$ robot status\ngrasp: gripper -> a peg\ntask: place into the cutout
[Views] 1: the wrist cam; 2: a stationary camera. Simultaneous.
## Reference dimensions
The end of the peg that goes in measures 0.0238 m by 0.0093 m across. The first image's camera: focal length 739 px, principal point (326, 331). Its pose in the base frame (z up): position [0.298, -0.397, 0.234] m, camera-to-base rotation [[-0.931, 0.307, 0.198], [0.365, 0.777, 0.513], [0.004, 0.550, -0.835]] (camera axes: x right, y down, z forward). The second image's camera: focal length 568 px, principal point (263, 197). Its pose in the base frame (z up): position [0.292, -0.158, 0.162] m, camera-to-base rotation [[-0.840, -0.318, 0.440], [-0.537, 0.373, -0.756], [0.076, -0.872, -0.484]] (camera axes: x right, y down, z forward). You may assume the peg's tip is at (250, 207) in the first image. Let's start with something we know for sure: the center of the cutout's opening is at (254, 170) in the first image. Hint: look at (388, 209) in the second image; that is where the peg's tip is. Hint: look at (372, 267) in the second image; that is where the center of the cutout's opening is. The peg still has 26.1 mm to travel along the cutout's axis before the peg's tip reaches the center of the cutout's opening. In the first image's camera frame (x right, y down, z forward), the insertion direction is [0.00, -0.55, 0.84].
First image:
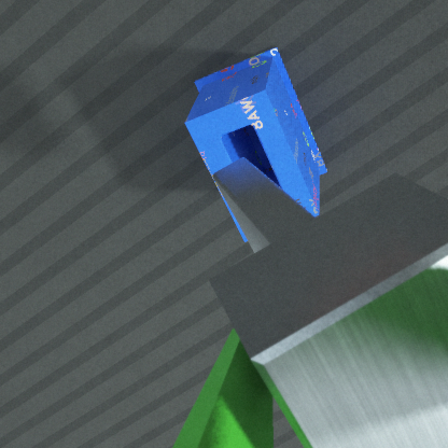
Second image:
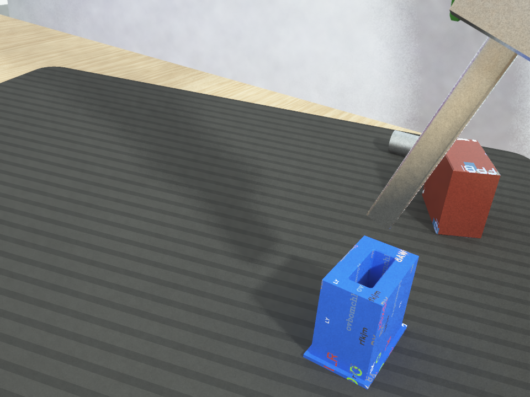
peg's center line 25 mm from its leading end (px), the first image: (276, 235)
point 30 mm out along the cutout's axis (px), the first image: (244, 215)
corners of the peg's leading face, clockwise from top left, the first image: (211, 174), (244, 155), (287, 238), (256, 256)
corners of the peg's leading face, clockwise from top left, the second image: (388, 189), (409, 204), (388, 231), (365, 214)
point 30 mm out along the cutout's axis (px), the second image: (386, 198)
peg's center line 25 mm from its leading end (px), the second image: (426, 155)
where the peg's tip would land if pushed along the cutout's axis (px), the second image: (375, 268)
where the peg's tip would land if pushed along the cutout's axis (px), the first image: (258, 168)

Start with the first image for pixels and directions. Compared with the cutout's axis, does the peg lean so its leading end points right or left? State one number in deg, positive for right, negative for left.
-15

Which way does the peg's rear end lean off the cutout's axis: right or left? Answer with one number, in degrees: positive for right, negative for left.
15

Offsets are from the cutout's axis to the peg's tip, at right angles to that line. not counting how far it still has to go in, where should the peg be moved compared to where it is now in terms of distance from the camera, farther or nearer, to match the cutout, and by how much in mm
farther, 0.7 mm

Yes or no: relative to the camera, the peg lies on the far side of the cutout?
No

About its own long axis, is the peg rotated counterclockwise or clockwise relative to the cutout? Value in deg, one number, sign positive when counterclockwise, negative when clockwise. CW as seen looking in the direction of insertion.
2

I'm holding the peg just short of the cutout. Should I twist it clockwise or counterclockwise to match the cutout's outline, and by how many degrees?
Clockwise, 2 degrees.

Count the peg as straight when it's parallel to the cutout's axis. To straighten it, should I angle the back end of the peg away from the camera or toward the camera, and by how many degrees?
Away from the camera, 13 degrees

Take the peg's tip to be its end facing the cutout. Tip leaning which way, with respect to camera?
Away from the camera.

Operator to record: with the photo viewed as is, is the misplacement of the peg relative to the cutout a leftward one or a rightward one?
Rightward

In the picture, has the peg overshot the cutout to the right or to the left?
It has overshot to the right.
